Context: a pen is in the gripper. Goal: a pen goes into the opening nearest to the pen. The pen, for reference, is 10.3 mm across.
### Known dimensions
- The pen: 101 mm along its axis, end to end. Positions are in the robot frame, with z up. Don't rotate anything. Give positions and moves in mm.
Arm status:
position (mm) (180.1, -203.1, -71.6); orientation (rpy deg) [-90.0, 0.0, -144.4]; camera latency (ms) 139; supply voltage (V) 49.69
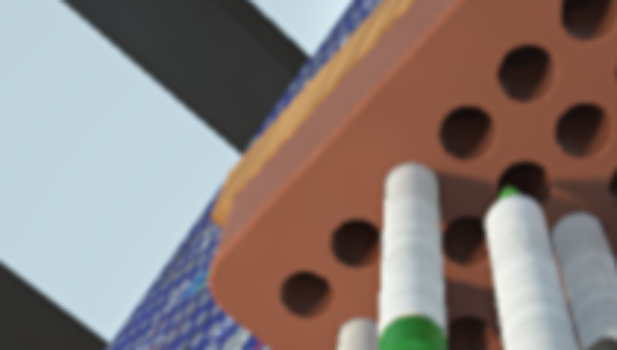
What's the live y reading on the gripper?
-203.1 mm
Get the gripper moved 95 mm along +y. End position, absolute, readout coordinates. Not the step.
(180.1, -108.1, -71.6)
